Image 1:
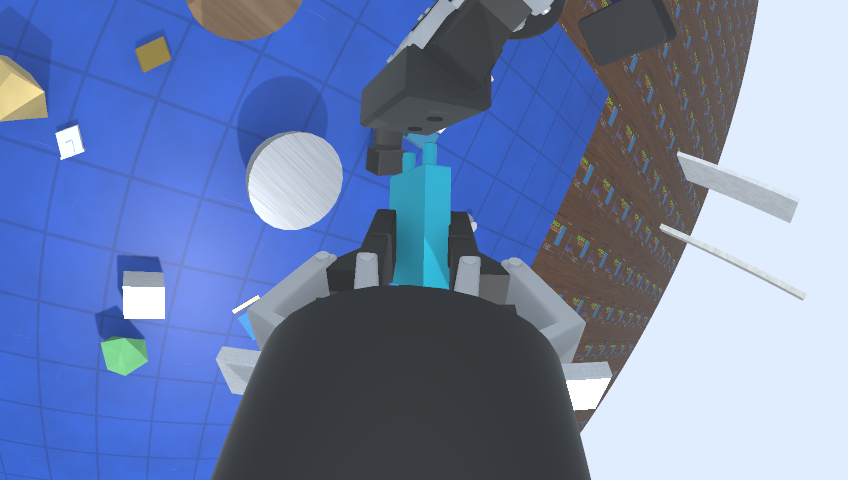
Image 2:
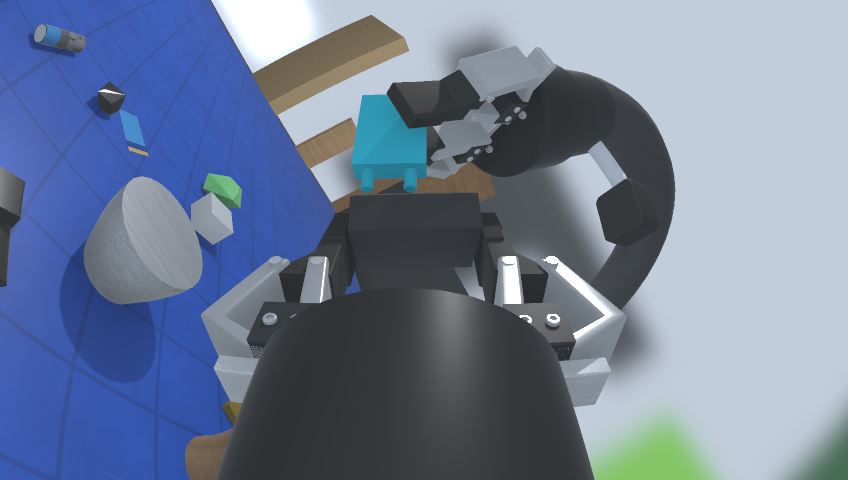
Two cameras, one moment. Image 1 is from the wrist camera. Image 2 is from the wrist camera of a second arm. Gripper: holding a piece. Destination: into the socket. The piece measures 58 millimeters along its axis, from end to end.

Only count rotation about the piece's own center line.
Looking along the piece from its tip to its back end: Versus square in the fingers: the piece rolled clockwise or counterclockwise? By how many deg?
29° counterclockwise
